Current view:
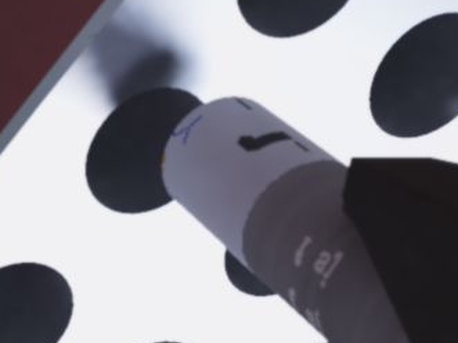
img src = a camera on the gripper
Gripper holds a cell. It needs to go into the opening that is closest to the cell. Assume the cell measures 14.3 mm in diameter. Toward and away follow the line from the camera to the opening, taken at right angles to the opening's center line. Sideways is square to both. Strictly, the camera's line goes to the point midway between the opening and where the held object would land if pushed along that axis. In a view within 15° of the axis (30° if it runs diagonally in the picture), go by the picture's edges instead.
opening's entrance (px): x=150, y=152
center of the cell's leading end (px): x=218, y=153
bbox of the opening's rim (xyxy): [84, 87, 214, 214]
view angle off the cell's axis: 37°
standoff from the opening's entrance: 7.3 mm
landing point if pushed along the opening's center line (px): x=188, y=125
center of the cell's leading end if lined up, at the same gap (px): x=178, y=181
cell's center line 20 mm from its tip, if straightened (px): x=313, y=242
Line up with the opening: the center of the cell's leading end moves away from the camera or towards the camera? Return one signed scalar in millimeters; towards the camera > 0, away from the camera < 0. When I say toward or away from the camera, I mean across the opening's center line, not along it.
1.2
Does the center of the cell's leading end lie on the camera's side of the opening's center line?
no
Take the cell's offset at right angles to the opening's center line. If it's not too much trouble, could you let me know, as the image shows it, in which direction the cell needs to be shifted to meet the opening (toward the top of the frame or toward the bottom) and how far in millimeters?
Toward the bottom of the frame, 5.3 mm
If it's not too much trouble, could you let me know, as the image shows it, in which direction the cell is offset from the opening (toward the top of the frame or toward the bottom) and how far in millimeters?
Toward the top of the frame, 5.3 mm
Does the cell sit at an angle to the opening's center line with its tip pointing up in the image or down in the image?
down
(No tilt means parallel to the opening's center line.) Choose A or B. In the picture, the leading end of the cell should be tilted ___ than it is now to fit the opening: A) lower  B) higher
B
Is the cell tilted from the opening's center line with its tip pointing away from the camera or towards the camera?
away
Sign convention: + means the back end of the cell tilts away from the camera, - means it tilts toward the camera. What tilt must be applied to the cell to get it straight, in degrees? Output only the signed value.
+5
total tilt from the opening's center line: 5°
